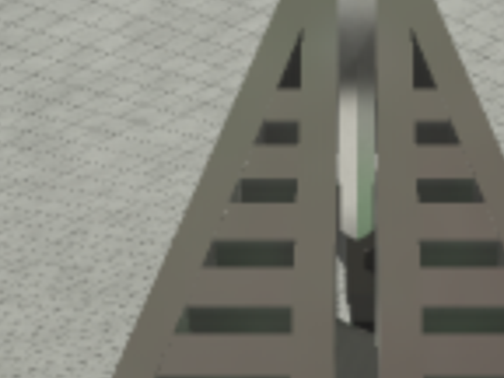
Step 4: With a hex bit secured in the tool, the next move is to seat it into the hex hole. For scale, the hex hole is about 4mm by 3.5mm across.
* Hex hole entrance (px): (381, 259)
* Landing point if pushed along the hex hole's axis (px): (365, 269)
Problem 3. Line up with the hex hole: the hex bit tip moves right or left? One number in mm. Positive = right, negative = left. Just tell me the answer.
1.9
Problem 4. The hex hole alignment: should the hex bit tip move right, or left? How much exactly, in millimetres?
1.9 mm right
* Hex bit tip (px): (357, 223)
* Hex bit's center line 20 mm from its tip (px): (357, 114)
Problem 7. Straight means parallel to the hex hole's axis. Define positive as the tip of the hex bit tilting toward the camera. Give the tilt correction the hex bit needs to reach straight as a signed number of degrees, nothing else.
3
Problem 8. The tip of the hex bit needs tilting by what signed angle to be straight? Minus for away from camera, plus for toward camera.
+3°
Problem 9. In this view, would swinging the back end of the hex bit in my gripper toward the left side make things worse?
No
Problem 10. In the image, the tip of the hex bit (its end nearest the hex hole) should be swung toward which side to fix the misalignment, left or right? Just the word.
right
